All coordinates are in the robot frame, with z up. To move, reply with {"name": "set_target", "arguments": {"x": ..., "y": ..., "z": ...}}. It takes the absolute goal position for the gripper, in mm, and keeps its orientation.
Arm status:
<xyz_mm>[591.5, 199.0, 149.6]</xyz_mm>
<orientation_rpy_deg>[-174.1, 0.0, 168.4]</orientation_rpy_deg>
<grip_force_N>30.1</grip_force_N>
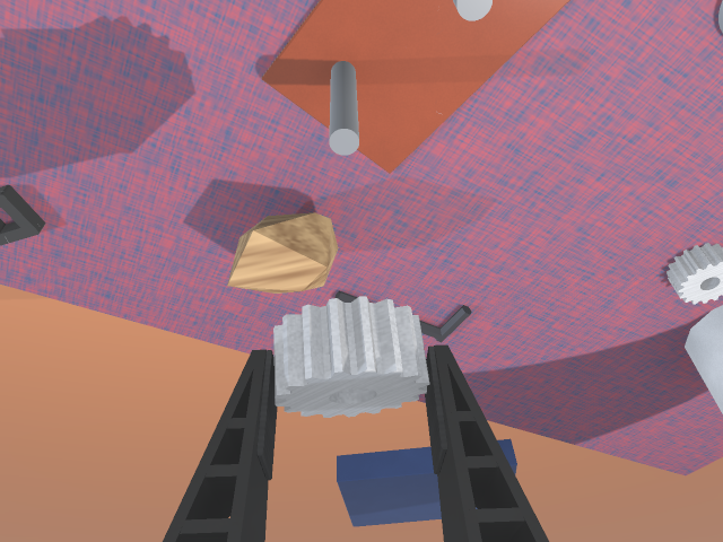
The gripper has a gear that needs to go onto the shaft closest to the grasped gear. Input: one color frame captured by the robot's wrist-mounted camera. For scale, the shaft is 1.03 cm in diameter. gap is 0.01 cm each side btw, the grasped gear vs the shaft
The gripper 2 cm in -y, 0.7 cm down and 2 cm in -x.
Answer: {"name": "set_target", "arguments": {"x": 571.5, "y": 179.0, "z": 142.6}}
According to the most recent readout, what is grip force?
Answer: 30.1 N
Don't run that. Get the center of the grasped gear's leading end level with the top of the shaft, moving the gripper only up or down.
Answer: {"name": "set_target", "arguments": {"x": 591.5, "y": 199.0, "z": 67.0}}
